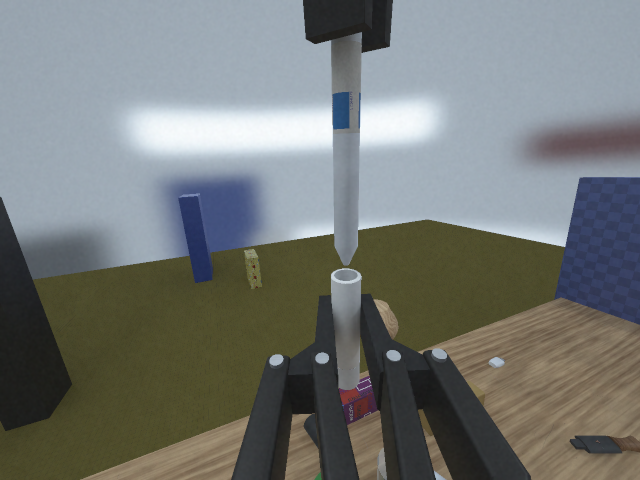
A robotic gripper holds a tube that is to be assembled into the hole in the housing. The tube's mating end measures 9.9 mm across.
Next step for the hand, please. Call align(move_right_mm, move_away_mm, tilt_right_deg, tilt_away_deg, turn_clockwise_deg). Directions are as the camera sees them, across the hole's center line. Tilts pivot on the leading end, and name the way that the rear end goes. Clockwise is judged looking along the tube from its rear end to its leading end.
align(-0.1, 0.1, 0, 0, 0)

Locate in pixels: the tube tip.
(346, 264)

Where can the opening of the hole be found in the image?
(345, 275)

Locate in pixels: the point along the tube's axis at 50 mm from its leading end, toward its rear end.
(346, 140)

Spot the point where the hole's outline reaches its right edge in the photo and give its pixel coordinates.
(357, 275)

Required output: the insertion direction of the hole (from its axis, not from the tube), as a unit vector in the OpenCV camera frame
[0.04, 0.93, 0.35]

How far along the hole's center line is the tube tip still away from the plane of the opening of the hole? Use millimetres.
5 mm

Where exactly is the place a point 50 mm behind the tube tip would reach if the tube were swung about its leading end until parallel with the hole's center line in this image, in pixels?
(345, 140)

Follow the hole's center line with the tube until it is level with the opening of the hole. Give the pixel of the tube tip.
(346, 275)
